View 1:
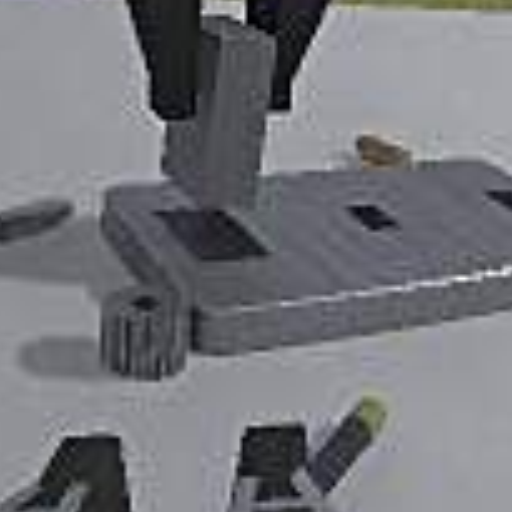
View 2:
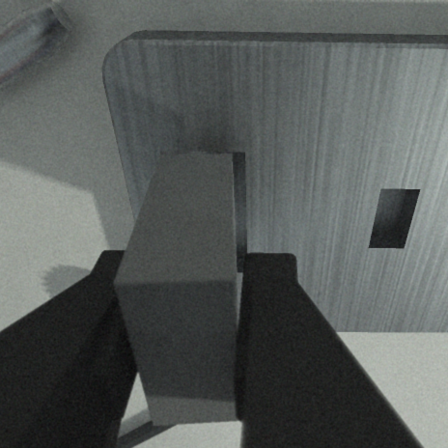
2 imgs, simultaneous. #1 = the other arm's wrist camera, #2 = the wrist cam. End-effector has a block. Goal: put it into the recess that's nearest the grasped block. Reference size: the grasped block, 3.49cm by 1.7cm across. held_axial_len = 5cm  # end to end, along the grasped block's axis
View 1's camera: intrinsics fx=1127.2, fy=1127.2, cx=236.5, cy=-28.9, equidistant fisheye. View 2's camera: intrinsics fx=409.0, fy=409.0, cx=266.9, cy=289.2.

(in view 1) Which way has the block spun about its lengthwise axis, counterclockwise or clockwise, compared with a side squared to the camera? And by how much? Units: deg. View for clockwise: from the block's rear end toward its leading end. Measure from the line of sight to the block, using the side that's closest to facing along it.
Counterclockwise, 23°
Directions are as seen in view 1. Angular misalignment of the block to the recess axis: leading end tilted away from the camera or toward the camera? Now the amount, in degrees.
Toward, 3°
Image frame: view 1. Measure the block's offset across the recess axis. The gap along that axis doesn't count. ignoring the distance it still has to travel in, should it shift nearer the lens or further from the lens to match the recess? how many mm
nearer the lens, 6 mm
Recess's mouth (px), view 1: (210, 233)
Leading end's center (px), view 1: (205, 189)
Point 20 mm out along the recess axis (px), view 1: (215, 170)
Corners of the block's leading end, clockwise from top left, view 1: (160, 171), (210, 171), (254, 208), (200, 209)
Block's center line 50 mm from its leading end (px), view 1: (225, 26)
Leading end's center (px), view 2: (202, 219)
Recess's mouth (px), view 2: (208, 218)
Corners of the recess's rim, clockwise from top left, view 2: (159, 151), (245, 152), (247, 272), (179, 272)
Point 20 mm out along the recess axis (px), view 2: (200, 257)
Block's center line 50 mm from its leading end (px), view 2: (187, 362)
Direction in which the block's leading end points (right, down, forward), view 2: [-0.07, -0.62, 0.78]
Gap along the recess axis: 12 mm
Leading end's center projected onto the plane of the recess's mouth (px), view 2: (207, 198)
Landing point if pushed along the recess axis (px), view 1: (203, 225)
